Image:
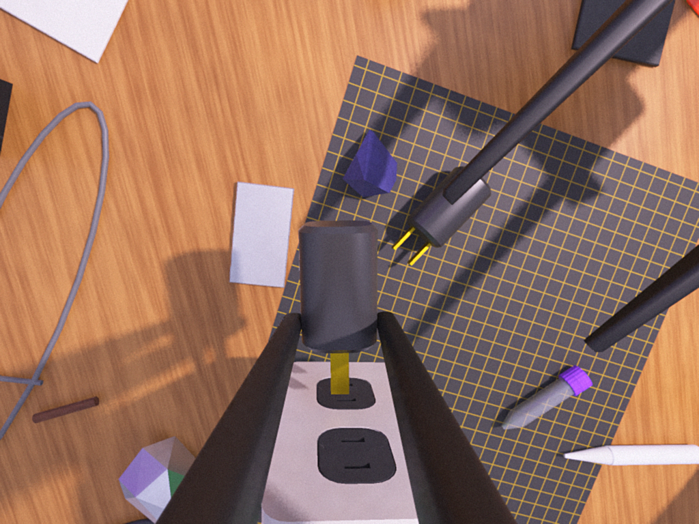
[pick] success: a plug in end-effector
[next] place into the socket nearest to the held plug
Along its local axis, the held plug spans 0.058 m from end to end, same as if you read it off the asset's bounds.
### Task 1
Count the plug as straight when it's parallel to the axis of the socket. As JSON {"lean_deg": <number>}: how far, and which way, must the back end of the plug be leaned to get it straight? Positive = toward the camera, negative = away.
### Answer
{"lean_deg": -3.2}

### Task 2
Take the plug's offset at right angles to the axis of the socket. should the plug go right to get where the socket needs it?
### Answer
yes

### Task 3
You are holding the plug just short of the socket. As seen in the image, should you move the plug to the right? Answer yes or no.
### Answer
Yes

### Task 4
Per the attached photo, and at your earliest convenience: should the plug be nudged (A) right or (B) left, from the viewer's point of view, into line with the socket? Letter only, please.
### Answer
A

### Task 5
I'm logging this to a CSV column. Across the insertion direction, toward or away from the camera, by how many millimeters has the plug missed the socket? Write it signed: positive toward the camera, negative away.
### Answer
10

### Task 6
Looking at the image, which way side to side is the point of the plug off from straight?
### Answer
Right
